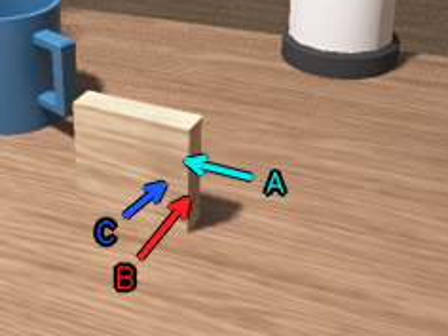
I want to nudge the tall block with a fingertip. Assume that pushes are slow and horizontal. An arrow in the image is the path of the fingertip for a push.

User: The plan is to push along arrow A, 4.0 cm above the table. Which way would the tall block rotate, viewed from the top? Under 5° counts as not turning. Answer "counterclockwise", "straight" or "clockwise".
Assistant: straight
